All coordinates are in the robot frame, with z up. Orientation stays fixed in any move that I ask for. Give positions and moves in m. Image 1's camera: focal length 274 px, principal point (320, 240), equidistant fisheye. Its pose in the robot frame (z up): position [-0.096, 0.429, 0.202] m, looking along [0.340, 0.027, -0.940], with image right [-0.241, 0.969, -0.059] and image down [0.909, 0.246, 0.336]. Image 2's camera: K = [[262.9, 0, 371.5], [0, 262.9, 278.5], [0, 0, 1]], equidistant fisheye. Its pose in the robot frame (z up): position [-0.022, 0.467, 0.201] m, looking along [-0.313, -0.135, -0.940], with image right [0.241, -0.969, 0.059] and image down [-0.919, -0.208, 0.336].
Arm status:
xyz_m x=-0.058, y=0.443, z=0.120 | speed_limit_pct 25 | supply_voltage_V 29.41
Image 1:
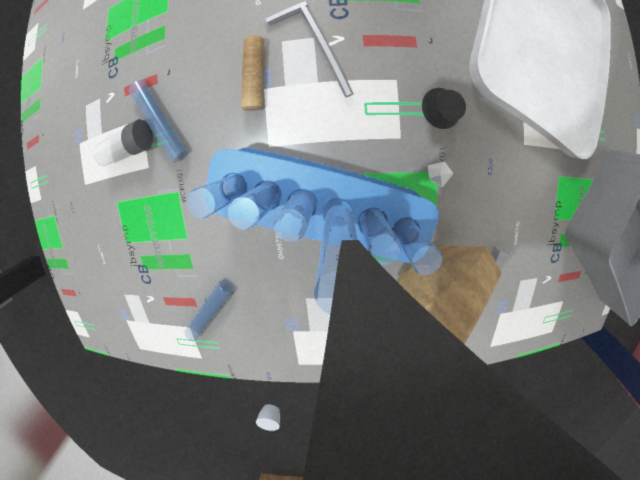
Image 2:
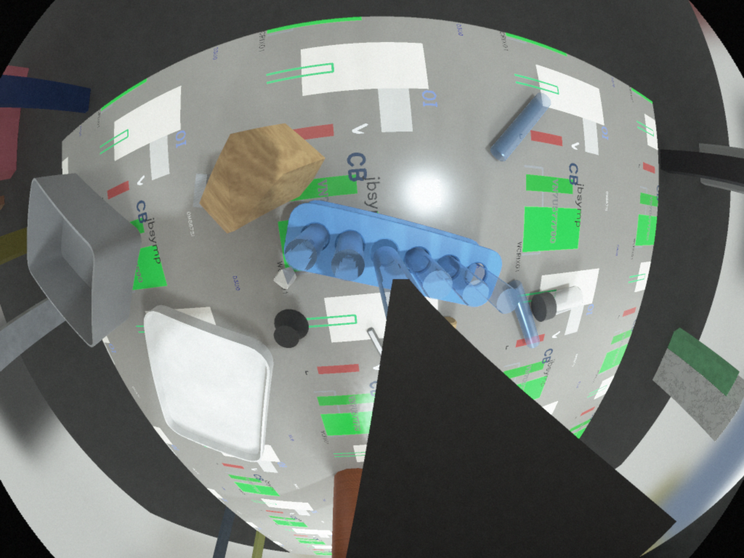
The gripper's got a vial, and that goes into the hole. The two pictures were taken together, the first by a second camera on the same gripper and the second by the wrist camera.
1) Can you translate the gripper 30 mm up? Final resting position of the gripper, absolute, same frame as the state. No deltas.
x=-0.058, y=0.443, z=0.150

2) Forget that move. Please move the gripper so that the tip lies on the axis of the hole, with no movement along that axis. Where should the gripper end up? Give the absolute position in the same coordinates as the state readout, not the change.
x=-0.057, y=0.442, z=0.120

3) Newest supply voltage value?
29.41 V
